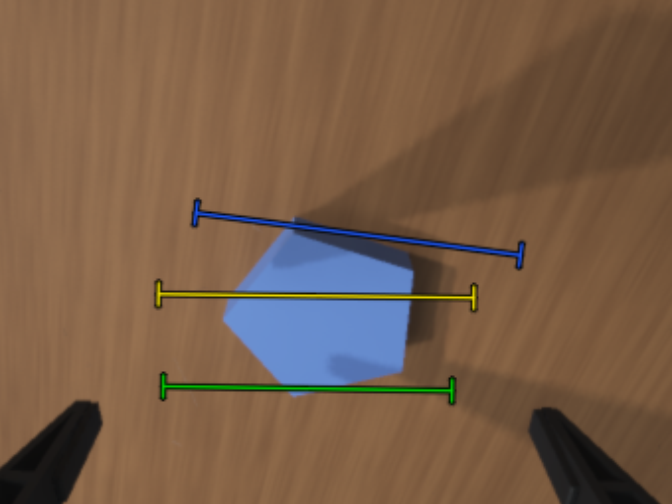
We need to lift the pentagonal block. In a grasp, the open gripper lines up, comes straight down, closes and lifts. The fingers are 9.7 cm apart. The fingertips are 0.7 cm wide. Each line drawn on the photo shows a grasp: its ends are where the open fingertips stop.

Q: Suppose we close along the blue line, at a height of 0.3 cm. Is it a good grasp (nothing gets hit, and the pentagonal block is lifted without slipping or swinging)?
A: No
